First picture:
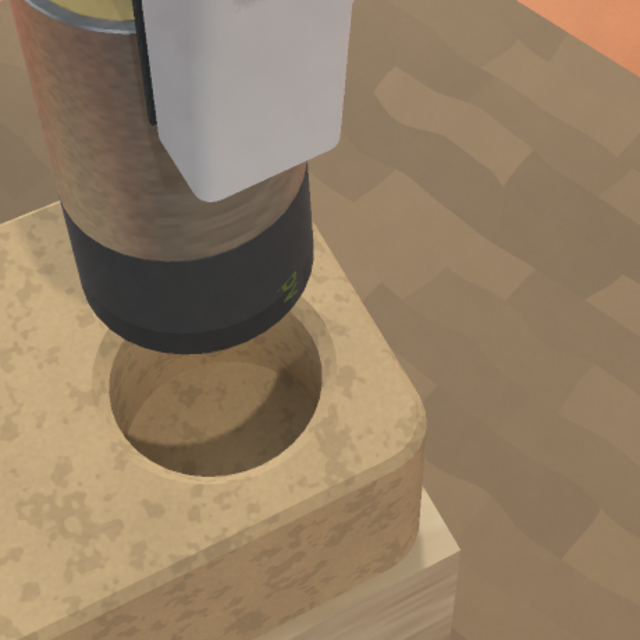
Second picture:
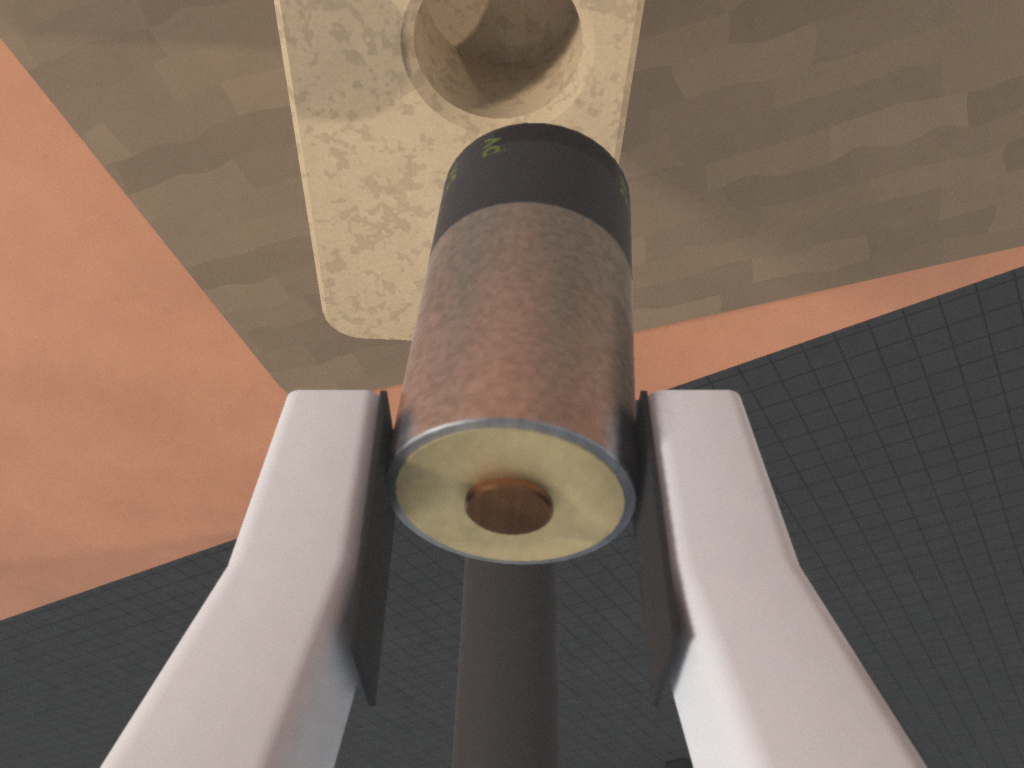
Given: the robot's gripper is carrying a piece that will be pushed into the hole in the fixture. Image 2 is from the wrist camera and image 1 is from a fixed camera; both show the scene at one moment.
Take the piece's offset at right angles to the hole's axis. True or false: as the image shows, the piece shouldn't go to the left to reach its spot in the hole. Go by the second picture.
False
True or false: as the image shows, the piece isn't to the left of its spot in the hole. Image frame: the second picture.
True
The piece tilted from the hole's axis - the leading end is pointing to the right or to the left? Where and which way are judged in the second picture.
Right
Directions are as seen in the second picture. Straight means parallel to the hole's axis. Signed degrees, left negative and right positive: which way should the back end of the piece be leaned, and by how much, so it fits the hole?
+3.1°
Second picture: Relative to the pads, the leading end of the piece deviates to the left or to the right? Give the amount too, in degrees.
4.1° right
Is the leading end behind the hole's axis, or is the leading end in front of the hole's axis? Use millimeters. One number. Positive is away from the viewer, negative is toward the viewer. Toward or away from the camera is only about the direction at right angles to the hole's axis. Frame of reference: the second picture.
2.7
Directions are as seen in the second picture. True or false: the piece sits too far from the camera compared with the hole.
True
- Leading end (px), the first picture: [197, 257]
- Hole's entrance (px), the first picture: [215, 371]
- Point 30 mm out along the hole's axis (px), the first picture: [199, 243]
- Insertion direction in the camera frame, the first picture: [-0.05, 0.63, 0.78]
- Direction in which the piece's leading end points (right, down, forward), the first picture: [-0.02, 0.67, 0.75]
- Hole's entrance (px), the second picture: [497, 49]
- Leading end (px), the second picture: [536, 203]
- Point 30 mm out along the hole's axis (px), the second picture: [491, 153]
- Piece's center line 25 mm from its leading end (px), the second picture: [525, 329]
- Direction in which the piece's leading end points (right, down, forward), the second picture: [0.07, -0.75, 0.66]
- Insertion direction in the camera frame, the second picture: [0.02, -0.75, 0.66]
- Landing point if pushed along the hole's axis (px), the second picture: [536, 66]
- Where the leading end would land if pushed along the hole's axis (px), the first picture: [218, 419]
